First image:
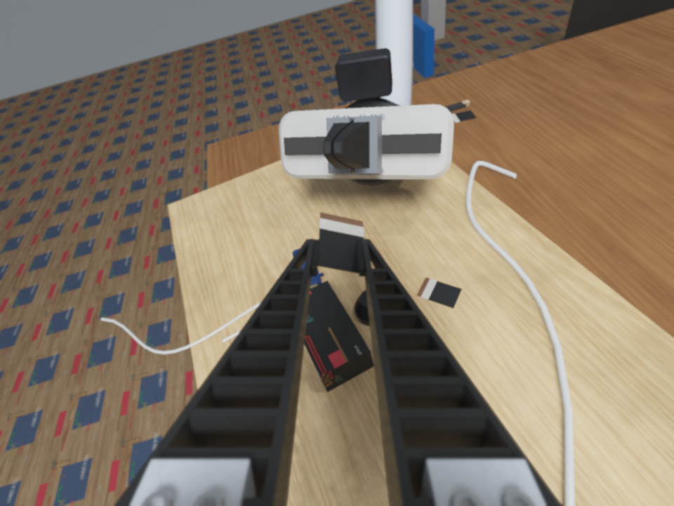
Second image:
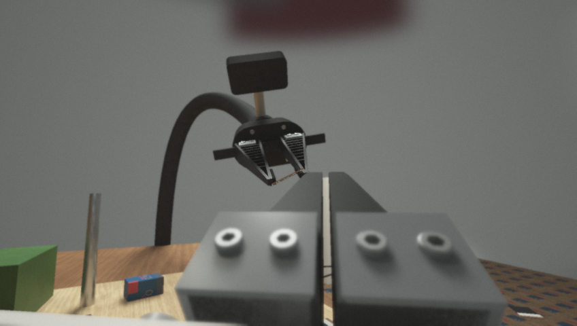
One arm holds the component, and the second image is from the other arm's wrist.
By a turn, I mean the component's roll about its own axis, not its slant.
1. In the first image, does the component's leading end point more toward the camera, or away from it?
away
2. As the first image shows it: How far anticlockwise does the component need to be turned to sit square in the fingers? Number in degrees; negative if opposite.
17
